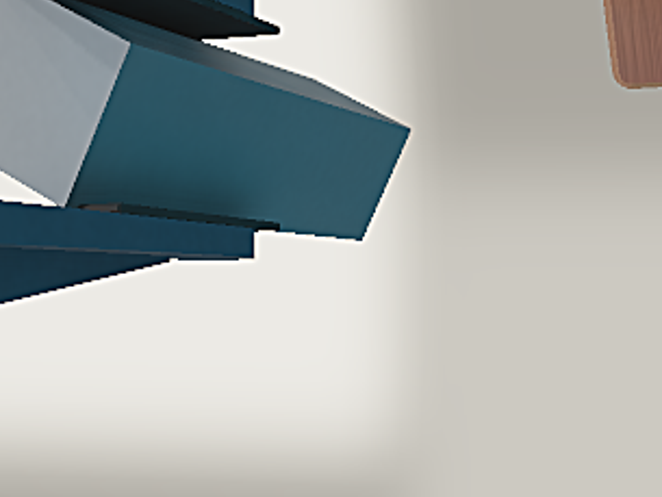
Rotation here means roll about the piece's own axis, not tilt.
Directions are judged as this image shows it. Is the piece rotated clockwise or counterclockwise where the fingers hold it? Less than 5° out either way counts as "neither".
Clockwise
